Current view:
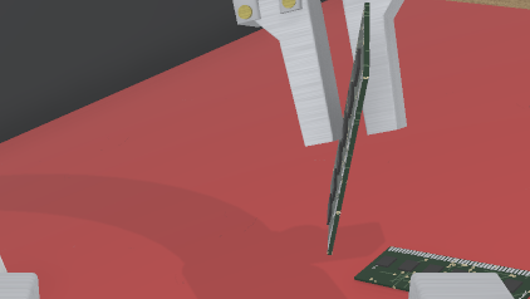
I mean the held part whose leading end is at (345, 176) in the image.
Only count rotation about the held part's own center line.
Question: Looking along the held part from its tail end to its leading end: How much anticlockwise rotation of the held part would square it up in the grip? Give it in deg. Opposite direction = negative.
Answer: -24.0

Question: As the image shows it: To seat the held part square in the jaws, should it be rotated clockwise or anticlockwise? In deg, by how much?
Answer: anticlockwise, 24.0°

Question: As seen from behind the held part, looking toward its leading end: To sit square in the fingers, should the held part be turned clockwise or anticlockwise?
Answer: clockwise

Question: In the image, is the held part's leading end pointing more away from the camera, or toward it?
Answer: toward
